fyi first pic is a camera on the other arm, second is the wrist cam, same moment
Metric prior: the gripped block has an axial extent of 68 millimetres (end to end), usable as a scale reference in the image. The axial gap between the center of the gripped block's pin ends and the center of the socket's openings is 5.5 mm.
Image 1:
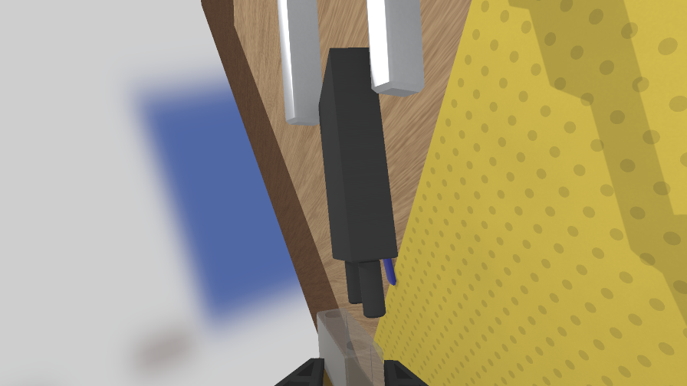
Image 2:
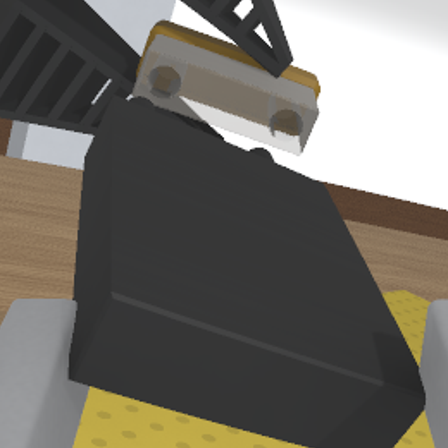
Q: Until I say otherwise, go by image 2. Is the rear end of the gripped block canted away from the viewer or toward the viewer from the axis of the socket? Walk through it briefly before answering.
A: Leading end at (199, 135)
50 mm back along its center line: (238, 293)
If it were straight, that would be at (171, 271)
The difference has a component of 15.2 px away from the viewer
At about 7.22 px/mm, that's 15.2 / 7.22 = 2.1 mm
Its rear end leans asin(2.1 / 50) = 2° that way, so its leading end points toward the viewer
So: away
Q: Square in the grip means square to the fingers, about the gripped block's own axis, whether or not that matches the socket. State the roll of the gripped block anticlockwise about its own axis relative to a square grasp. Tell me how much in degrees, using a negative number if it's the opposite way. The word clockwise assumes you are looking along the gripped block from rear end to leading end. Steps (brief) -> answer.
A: Across its leading end, its midline runs from (124, 104) to (270, 165)
Square in the fingers, that would run from (117, 141) to (279, 130)
So it's rolled about 28° clockwise
So: -28
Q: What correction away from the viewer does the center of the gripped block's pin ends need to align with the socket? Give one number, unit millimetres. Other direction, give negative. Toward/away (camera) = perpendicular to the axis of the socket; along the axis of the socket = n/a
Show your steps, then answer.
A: Image 2: leading end at (199, 135), socket at (225, 103)
Image 1: leading end at (365, 308), socket at (344, 327)
Let g be the gap along the axis, d the offset away from image 2's camera, and s the offset to the right in image 2
s ≈ -3.7 mm
In image 2 it looks 6.2 mm out along the axis: 0.28 g + 0.96 d + 0.04 s = 6.2
In image 1 it looks 4.7 mm out along the axis: 0.93 g + 0.16 d + 0.34 s = 4.7
Solving: g = 5.5 mm, d = 5.0 mm
So: -5.0
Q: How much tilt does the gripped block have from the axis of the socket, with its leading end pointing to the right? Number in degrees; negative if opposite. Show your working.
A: Leading end at (199, 135)
50 mm back along its center line: (238, 293)
If it were straight, that would be at (171, 271)
The difference has a component of 69.5 px to the right
At about 8.35 px/mm, that's 69.5 / 8.35 = 8.3 mm
Its rear end leans asin(8.3 / 50) = 10° that way, so its leading end points to the left
So: -10
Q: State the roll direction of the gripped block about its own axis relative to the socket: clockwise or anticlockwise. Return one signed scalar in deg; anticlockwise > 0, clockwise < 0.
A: -7
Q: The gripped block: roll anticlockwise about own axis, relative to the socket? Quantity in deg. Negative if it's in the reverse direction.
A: -7
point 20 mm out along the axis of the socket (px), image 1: (340, 258)
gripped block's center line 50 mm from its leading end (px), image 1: (347, 138)
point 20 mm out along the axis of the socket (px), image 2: (221, 139)
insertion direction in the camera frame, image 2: [0.00, -0.48, 0.88]
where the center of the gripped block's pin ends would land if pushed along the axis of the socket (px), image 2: (201, 126)
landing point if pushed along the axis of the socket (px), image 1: (366, 327)
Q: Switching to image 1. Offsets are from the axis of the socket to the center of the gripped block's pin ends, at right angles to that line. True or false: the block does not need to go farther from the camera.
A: False
